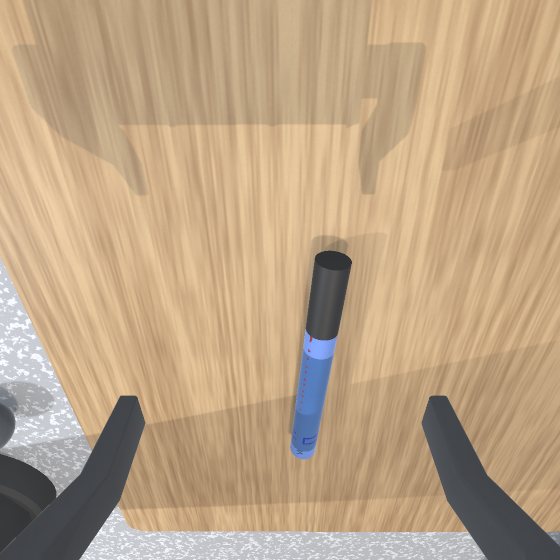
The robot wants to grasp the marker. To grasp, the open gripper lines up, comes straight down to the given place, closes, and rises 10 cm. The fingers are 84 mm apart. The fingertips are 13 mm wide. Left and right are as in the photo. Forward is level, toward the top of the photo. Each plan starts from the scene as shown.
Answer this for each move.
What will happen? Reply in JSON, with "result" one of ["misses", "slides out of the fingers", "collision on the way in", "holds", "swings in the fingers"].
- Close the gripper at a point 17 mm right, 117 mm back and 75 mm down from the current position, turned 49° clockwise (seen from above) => {"result": "holds"}
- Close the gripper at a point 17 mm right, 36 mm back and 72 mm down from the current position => {"result": "holds"}
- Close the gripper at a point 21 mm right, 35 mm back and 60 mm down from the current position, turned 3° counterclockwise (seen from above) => {"result": "misses"}
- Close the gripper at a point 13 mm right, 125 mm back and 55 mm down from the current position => {"result": "misses"}
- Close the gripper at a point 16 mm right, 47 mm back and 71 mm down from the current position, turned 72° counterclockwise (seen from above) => {"result": "collision on the way in"}
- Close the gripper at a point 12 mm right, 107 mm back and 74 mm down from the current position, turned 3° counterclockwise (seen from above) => {"result": "holds"}
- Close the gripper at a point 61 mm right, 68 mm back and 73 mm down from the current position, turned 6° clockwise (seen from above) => {"result": "collision on the way in"}
